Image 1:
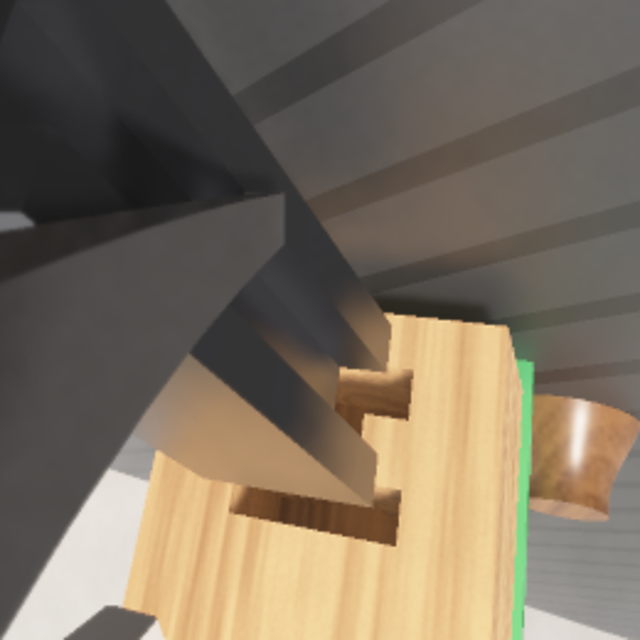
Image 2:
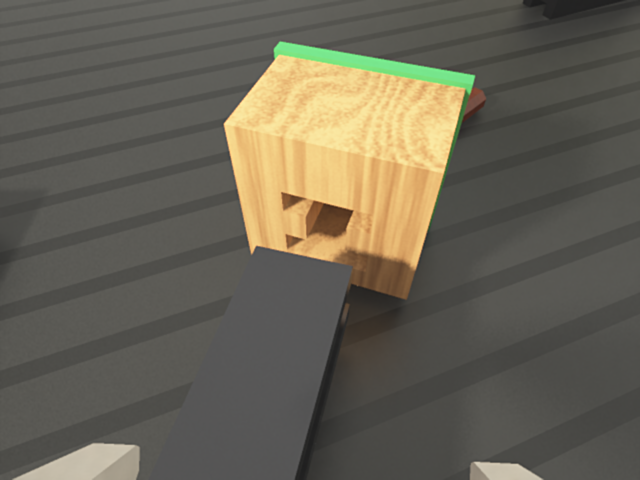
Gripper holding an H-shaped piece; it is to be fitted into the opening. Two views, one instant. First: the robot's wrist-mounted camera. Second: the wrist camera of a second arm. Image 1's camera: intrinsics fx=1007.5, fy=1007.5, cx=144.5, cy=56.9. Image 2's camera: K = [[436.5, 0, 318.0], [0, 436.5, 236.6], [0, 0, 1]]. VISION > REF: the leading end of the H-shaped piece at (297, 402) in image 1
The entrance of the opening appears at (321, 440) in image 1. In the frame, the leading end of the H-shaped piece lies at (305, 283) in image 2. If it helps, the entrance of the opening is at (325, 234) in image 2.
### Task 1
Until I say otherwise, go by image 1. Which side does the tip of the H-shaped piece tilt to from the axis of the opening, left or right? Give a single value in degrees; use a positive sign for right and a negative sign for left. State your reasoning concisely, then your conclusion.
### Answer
Tip at (297, 402)
50 mm back along its center line: (179, 291)
If it were straight, that would be at (206, 294)
The difference has a component of 26.9 px left
At about 7.37 px/mm, that's 26.9 / 7.37 = 3.6 mm
Its back end leans asin(3.6 / 50) = 4° that way, so its tip points right
=> 4
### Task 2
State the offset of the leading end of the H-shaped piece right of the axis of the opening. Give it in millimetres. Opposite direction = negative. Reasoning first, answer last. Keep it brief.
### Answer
Tip at (297, 402), opening at (321, 440)
Gap along the axis ≈ 19.4 mm
Pushed straight in, it lands at (322, 431)
Its miss has a component of 2.2 px right
Scale that way ≈ 5.46 px/mm
Offset = 2.2 / 5.46 = 0.4 mm
=> 0.4
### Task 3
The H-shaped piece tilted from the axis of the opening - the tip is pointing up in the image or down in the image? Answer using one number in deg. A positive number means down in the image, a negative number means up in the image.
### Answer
1
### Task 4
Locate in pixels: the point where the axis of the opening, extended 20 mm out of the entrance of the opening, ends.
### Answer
(295, 410)
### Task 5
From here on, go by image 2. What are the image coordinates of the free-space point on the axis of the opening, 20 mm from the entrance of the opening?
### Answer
(304, 281)
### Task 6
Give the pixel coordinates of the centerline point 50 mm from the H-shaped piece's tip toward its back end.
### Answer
(246, 452)
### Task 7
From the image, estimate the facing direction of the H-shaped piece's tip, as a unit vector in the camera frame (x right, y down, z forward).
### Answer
[0.26, -0.75, 0.60]
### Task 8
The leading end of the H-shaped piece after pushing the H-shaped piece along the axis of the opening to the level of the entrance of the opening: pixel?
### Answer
(325, 237)
